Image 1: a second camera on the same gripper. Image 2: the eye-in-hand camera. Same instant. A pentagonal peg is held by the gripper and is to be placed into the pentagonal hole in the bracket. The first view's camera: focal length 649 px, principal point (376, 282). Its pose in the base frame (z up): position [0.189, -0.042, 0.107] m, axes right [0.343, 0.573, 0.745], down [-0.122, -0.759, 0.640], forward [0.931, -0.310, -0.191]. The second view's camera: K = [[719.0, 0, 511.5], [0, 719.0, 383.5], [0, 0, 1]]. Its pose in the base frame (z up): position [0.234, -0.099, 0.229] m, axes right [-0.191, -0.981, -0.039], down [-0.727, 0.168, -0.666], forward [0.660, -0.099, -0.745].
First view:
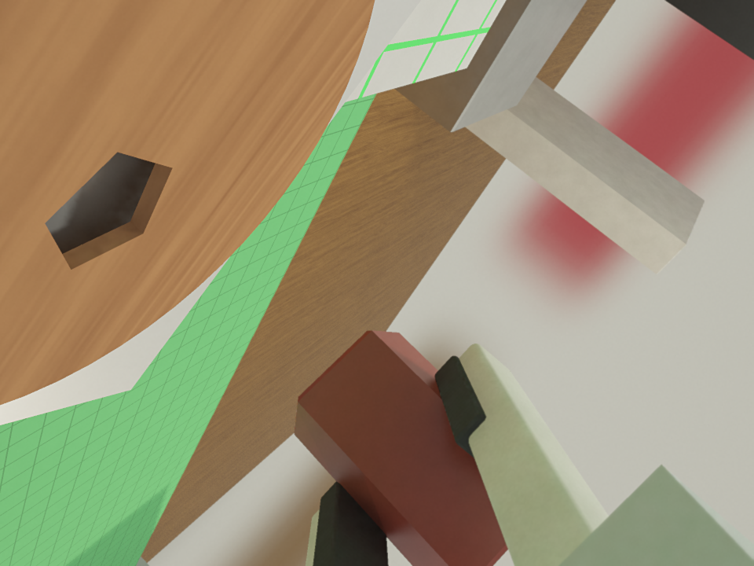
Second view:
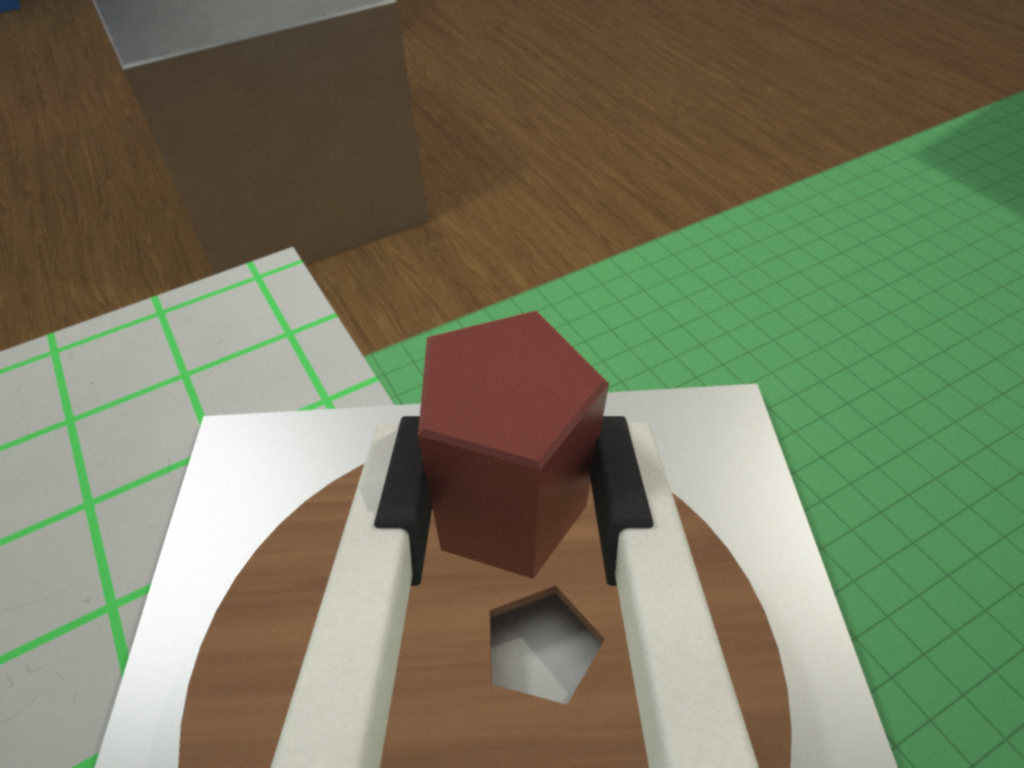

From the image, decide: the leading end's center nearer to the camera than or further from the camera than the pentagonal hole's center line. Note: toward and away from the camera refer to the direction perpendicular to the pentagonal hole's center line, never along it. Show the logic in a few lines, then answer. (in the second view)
The second view: leading end at (507, 508), pentagonal hole at (541, 642)
The first view: leading end at (341, 375), pentagonal hole at (112, 210)
Let g be the gap along the axis, d the offset away from the second view's camera, and s the offset to the right in the second view
s ≈ -7.1 mm
In the second view it looks 29.4 mm out along the axis: 0.37 g + 0.93 d + 0.04 s = 29.4
In the first view it looks 60.2 mm out along the axis: 0.85 g + 0.49 d + 0.18 s = 60.2
Solving: g = 70.0 mm, d = 4.1 mm
=> Further
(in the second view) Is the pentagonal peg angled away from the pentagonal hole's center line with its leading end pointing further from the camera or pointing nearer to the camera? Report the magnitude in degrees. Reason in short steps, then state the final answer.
If it were straight, the pentagonal peg would be seen about 32° from end-on
It's seen about 26° from end-on
Its rear end leans 32 - 26 = 6° nearer to the camera, so its leading end points further from the camera
=> Further, 6°
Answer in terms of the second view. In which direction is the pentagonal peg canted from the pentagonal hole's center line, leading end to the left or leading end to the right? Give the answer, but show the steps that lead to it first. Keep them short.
Leading end at (507, 508)
30 mm back along its center line: (506, 440)
If it were straight, that would be at (501, 427)
The difference has a component of 5.3 px to the right
At about 5.03 px/mm, that's 5.3 / 5.03 = 1.1 mm
Its rear end leans asin(1.1 / 30) = 2° that way, so its leading end points to the left
=> Left
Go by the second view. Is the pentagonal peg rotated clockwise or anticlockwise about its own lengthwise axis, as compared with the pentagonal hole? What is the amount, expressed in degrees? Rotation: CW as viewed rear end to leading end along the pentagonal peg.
Clockwise, 3°
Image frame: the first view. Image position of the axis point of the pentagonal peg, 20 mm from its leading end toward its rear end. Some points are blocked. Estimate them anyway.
(402, 438)
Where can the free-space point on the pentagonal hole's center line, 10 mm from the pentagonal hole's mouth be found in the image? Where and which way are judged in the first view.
(139, 235)
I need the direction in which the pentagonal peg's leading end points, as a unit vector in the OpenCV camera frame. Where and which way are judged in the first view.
[-0.69, -0.66, 0.28]
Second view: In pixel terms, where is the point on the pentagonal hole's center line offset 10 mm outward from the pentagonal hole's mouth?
(541, 629)
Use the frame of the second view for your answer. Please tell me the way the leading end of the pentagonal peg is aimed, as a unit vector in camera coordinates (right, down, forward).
[0.00, 0.59, 0.81]
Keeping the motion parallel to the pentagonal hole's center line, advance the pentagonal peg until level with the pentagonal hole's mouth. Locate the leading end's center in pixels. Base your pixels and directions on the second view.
(517, 631)
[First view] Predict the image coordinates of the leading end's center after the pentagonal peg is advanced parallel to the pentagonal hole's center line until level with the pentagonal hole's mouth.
(137, 189)
